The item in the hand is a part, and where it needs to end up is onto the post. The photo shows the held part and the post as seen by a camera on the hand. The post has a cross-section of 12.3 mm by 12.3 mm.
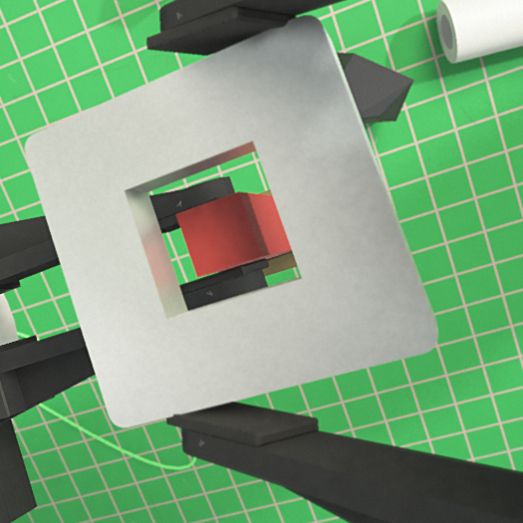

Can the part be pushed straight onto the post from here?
Yes. It's lined up and straight, so push it straight on.
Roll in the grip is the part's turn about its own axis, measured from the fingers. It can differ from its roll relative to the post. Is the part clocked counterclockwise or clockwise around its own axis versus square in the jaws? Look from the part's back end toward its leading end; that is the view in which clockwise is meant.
Counterclockwise
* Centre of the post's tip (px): x=217, y=235
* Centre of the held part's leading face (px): x=226, y=230
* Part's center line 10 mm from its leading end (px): x=212, y=232
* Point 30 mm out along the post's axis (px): x=168, y=239
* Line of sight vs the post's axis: 13.7 deg
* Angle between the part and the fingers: 58.2 deg
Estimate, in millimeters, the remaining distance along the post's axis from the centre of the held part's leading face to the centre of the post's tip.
Hard to tell from nearly end-on: roughly 0 to 7 mm. A side view would settle it.
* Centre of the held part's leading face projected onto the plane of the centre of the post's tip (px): x=232, y=230
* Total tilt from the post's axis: 0.1 deg
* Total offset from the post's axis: 3 mm
